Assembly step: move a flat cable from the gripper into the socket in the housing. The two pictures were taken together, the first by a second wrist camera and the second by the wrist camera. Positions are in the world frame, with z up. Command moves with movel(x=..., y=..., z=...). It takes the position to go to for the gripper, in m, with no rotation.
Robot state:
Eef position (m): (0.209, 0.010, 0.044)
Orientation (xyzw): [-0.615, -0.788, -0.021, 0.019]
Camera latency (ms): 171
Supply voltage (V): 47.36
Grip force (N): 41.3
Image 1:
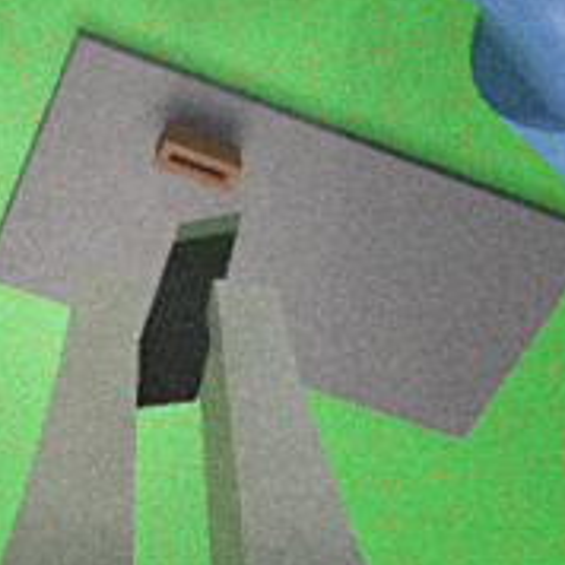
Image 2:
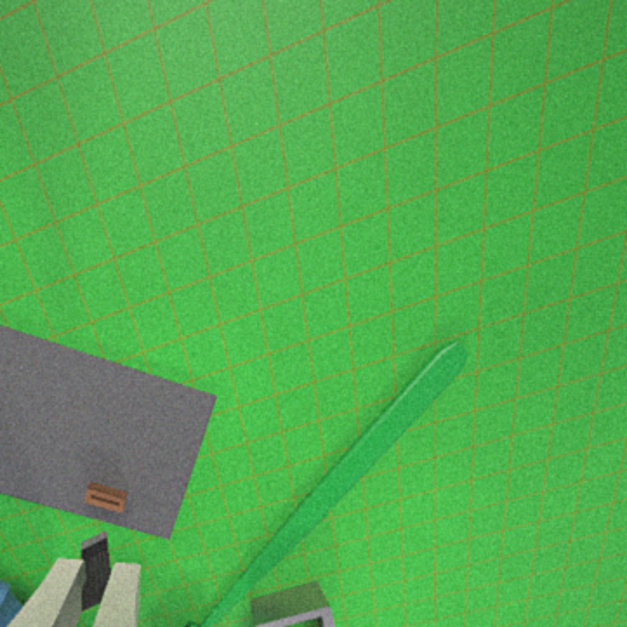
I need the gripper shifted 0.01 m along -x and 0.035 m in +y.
movel(x=0.199, y=0.045, z=0.044)
